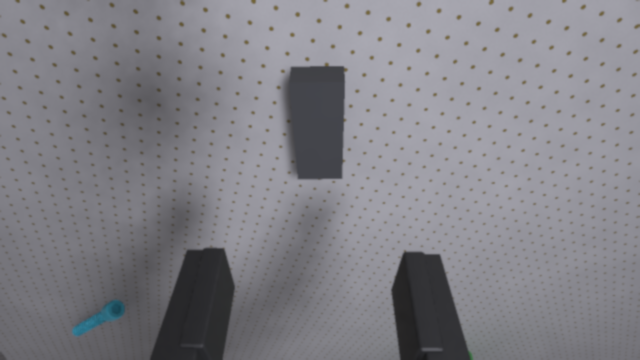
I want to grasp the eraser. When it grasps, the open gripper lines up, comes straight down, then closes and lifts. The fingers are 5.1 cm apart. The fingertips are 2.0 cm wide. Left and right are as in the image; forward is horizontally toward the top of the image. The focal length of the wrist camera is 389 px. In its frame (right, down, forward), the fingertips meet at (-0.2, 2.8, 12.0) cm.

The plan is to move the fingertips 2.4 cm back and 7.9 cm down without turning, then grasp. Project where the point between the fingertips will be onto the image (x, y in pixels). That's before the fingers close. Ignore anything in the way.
(317, 153)

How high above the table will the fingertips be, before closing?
0.7 cm

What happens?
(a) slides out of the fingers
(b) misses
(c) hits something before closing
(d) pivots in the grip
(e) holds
e

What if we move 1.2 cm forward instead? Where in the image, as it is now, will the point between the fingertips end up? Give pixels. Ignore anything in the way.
(313, 248)

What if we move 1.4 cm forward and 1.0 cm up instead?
(312, 277)

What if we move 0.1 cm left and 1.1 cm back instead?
(309, 286)

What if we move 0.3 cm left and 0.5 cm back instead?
(304, 278)

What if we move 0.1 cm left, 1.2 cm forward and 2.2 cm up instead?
(308, 324)

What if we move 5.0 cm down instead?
(316, 158)

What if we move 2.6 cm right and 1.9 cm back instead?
(390, 299)
